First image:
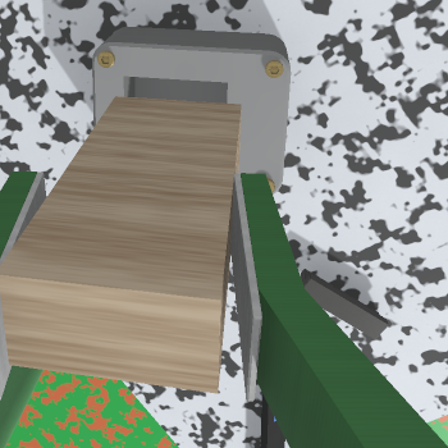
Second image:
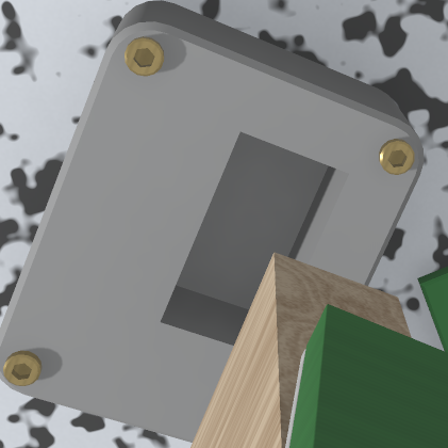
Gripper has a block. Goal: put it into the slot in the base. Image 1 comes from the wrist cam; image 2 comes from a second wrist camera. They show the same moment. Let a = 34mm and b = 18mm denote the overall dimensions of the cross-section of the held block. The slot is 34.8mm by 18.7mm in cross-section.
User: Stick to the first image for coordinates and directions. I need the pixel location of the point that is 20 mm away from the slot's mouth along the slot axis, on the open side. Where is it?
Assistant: (164, 131)
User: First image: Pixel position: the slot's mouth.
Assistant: (174, 105)
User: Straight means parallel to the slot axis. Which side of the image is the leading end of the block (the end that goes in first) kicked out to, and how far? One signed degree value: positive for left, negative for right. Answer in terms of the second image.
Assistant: -2°
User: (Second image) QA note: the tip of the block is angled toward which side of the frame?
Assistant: Right
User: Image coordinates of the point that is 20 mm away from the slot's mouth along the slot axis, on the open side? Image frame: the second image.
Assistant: (259, 299)
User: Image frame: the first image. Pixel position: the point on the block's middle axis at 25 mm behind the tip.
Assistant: (159, 182)
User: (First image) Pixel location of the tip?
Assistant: (177, 130)
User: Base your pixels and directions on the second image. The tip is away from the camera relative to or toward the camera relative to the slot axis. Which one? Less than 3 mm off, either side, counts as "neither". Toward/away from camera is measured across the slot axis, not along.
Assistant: Away
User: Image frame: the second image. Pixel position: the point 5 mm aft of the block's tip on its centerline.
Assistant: (289, 401)
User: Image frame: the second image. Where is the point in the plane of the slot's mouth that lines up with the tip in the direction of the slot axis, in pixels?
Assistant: (275, 289)
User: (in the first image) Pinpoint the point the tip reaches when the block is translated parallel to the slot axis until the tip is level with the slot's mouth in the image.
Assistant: (191, 89)
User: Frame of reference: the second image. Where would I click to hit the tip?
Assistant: (288, 383)
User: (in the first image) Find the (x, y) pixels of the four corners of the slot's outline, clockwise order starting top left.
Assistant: (123, 76), (227, 82), (225, 135), (124, 127)
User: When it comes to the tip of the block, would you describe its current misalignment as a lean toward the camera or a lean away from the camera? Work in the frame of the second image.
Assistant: Away
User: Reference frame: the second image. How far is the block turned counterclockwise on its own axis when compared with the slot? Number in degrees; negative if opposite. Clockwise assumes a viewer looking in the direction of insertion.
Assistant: 0
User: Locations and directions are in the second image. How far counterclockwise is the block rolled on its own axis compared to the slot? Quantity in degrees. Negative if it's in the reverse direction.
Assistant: 0
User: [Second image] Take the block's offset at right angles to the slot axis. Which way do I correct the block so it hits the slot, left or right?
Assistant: left
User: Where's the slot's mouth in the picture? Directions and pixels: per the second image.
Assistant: (254, 248)
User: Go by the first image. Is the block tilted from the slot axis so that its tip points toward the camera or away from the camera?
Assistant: Toward
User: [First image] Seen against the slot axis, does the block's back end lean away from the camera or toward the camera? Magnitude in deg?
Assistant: 3° away
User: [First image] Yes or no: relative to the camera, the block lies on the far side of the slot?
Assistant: No
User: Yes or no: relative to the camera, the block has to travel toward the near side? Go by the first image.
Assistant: No
